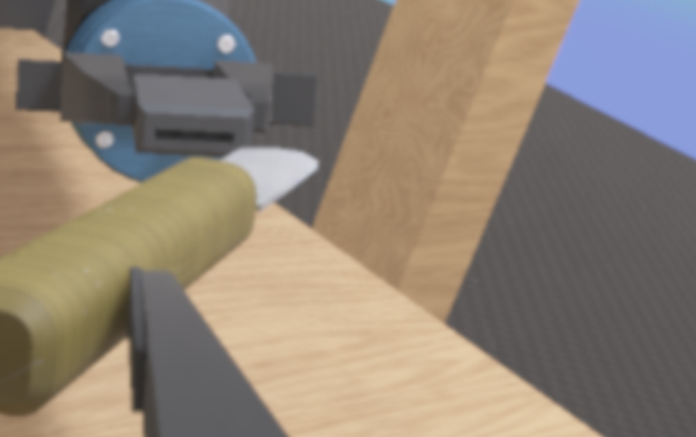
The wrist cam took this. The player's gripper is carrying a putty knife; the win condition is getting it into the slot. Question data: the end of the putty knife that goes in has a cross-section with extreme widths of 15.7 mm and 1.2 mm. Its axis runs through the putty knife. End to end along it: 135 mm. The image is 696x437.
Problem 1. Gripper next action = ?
Swing the putty knife's back end 22° right and 3° down in the image, pivoting on its tip. Shift the putty knife 17.9 mm left and 0.6 mm up in the image. Then guide it straight in.

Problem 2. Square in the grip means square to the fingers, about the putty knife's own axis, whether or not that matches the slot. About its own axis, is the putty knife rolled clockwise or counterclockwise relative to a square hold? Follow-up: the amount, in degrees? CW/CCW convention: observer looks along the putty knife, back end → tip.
Clockwise, 2°

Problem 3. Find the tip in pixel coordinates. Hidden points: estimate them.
[288, 151]

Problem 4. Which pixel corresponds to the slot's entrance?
[194, 136]

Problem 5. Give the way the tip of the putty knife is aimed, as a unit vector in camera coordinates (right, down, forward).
[0.38, -0.15, 0.91]

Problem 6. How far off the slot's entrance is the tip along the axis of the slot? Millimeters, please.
Unclear when looking along the axis: roughly 0 to 19 mm. A side view would settle it.

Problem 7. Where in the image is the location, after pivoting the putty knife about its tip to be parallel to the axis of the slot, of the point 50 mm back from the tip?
[330, 220]

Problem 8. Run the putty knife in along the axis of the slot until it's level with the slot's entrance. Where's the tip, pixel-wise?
[279, 139]
